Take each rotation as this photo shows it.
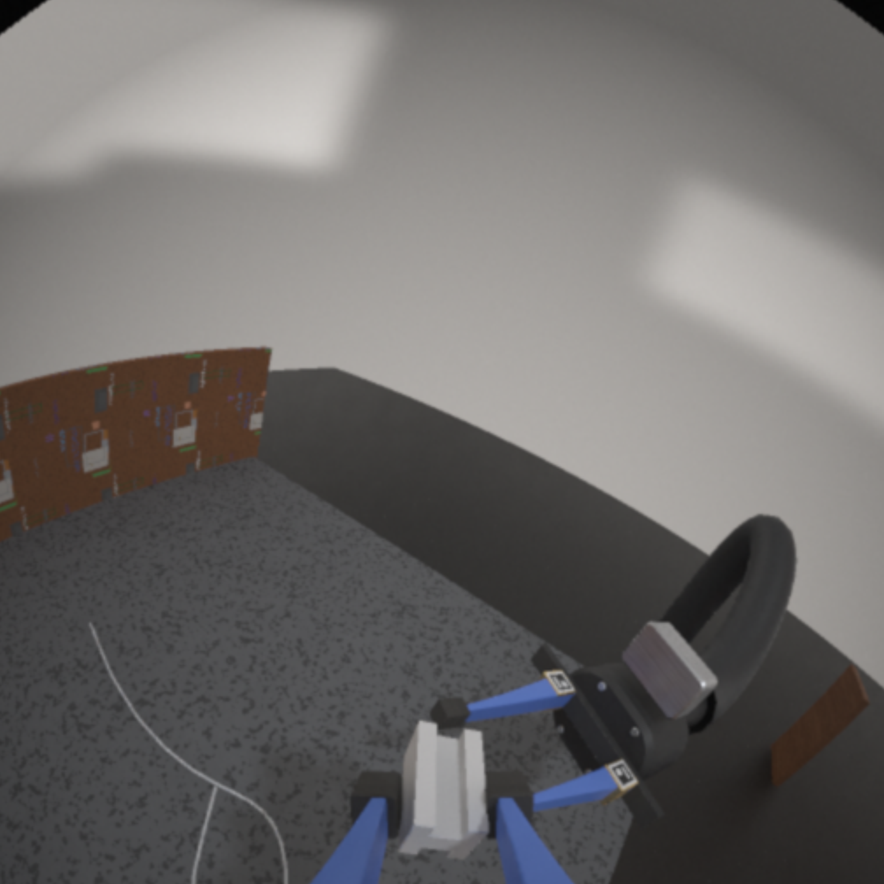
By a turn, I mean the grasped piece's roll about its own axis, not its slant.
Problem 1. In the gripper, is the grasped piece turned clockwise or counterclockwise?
Clockwise
